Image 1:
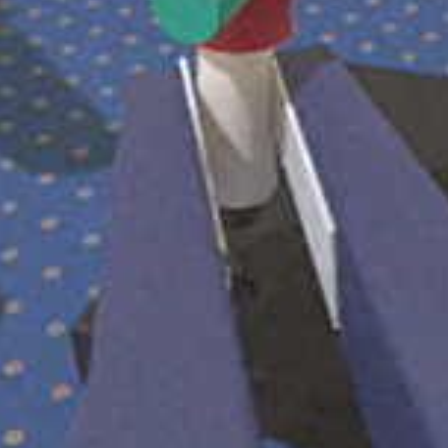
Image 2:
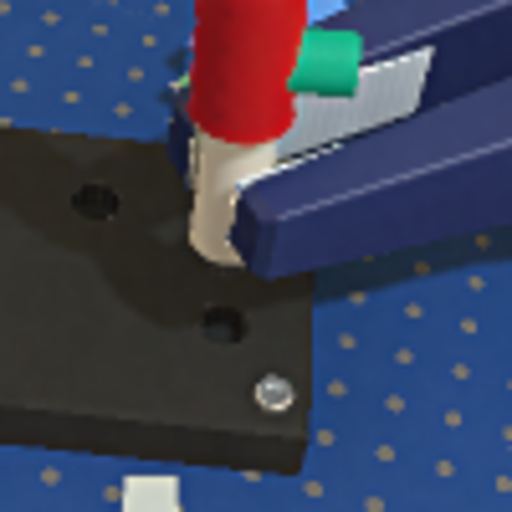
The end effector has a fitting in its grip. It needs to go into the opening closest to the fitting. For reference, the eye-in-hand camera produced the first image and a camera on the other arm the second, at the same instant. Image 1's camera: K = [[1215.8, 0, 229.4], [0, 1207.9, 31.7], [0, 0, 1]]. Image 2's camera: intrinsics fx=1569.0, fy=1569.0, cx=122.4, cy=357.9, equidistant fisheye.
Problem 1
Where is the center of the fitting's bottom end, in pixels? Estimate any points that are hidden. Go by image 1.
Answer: (235, 214)
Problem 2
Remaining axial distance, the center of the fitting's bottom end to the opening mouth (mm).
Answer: 11.8 mm
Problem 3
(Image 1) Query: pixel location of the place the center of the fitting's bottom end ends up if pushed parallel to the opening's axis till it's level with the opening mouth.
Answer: (243, 286)
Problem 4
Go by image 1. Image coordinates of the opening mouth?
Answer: (230, 289)
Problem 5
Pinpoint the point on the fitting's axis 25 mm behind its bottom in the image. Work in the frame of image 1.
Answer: (236, 43)
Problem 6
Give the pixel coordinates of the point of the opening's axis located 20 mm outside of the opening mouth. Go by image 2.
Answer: (241, 231)
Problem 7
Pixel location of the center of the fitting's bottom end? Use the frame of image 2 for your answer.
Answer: (226, 262)
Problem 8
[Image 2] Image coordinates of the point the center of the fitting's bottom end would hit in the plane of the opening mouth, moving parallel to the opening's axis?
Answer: (216, 314)
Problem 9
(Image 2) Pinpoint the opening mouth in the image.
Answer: (224, 322)
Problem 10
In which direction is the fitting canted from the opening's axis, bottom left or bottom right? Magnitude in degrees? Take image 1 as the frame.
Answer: left, 5.5°
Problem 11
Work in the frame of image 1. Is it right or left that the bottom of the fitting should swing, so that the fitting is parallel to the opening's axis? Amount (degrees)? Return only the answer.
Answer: right, 5.5°
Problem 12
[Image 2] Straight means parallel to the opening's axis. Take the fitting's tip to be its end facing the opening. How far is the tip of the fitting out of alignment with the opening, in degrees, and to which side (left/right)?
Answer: 3.3 degrees, right
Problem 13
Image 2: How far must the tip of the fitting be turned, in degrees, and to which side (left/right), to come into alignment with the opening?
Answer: 3.3 degrees, left
